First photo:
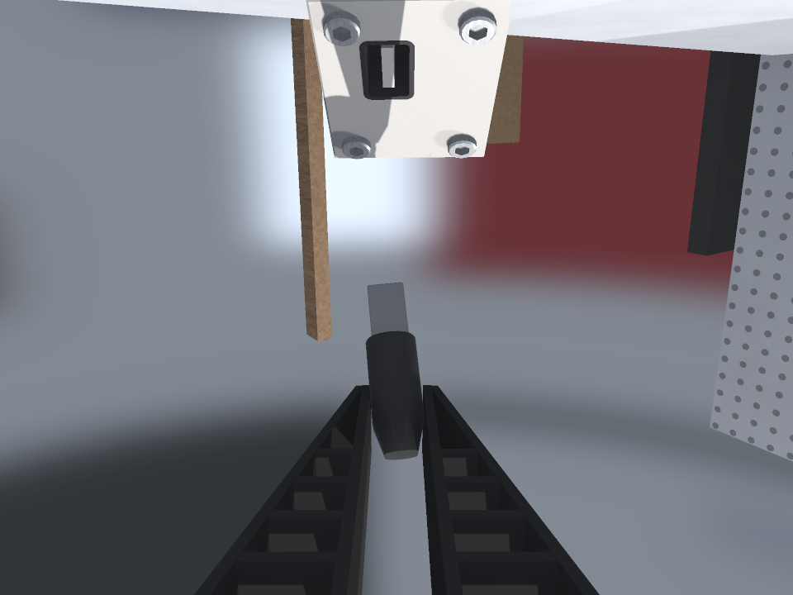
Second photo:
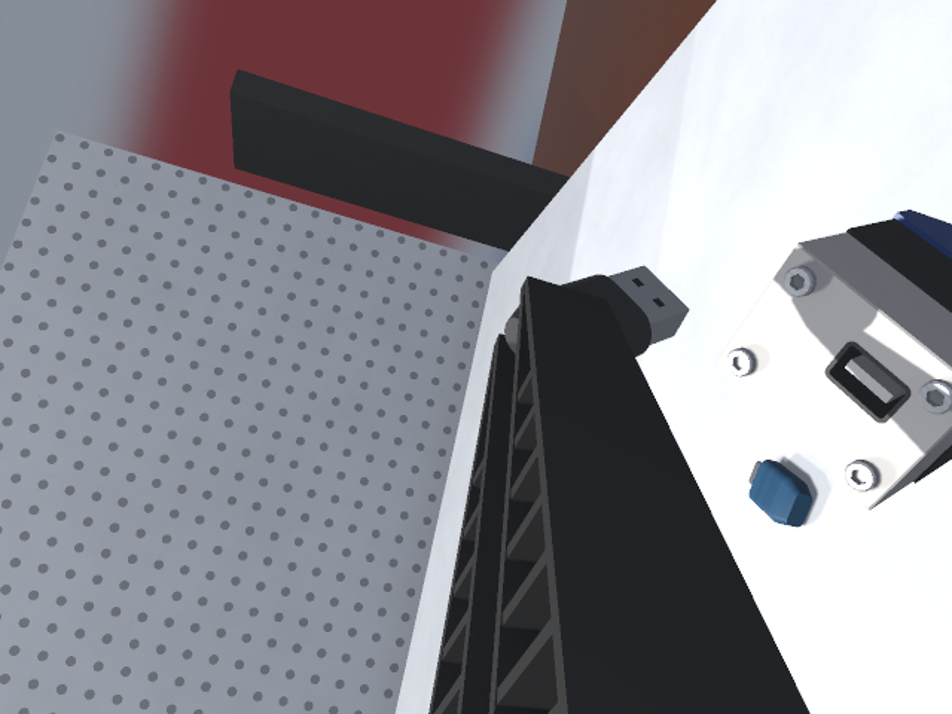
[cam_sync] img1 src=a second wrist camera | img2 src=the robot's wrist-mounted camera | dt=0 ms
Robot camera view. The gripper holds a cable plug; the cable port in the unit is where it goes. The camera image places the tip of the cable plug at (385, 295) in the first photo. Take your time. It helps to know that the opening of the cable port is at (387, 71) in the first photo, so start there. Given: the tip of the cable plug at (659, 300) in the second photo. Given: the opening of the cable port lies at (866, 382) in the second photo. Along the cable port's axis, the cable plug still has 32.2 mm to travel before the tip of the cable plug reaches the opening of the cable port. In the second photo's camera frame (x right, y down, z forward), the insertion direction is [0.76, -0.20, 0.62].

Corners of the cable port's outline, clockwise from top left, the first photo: (364, 44), (409, 44), (409, 96), (368, 96)
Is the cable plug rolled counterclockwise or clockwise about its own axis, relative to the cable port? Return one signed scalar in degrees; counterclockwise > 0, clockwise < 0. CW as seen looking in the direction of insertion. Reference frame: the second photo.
-0.9
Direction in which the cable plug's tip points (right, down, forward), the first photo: [-0.10, -0.92, 0.38]
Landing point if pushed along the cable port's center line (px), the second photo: (753, 276)
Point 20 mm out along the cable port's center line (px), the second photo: (814, 406)
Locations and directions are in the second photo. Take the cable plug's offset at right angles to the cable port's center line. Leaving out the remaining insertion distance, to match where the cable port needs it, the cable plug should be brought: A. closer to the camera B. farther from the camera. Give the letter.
A
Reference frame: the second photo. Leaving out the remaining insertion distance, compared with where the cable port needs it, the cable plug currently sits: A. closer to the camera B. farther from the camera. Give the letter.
B
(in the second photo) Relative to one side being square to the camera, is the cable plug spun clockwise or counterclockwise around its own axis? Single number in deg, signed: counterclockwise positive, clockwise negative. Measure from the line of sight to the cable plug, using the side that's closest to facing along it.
34.0
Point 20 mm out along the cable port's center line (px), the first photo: (387, 161)
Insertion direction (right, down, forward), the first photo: [0.00, -0.92, 0.39]
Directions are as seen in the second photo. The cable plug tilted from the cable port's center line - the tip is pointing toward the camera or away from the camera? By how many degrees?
Toward, 5.0°
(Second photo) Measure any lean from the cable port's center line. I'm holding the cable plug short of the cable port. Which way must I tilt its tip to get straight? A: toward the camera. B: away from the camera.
B
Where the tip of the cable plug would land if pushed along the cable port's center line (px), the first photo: (386, 167)
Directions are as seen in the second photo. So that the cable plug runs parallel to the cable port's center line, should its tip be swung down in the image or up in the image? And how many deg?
Down, 2.7°
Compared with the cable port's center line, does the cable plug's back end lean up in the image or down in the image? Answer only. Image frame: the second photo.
Down
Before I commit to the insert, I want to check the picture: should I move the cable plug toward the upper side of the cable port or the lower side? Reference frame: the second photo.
Move it toward the lower side in the picture.
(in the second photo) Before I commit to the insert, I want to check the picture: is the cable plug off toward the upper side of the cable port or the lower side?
It's off toward the upper side in the picture.
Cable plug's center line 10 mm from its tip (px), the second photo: (622, 312)
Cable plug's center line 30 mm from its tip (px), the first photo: (399, 436)
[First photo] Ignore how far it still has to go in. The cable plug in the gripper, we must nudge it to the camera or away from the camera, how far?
To the camera, 31.7 mm.
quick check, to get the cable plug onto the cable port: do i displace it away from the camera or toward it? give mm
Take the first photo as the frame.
toward the camera, 31.7 mm
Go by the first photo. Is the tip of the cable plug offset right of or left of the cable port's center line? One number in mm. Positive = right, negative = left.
-0.2
